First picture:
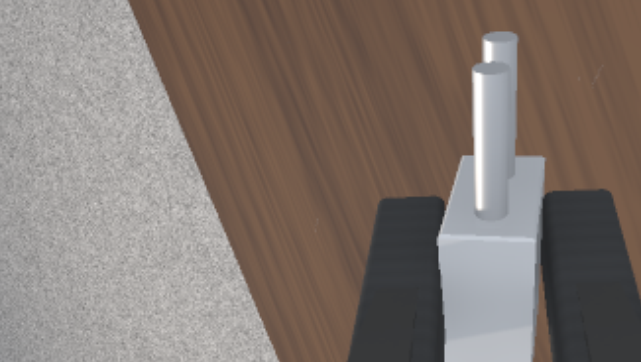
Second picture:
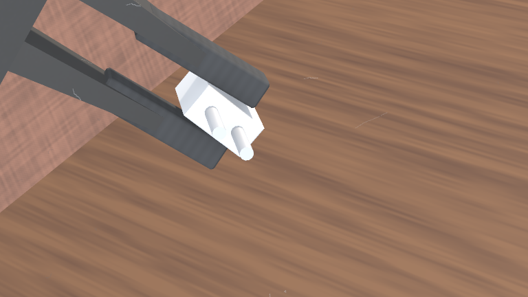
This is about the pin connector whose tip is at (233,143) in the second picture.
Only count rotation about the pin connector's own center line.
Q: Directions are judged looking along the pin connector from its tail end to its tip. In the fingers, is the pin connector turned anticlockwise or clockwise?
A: Anticlockwise
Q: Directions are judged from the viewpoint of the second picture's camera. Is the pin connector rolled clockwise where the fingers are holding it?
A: Yes
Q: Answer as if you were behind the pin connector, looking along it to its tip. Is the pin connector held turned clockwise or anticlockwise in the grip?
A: Anticlockwise
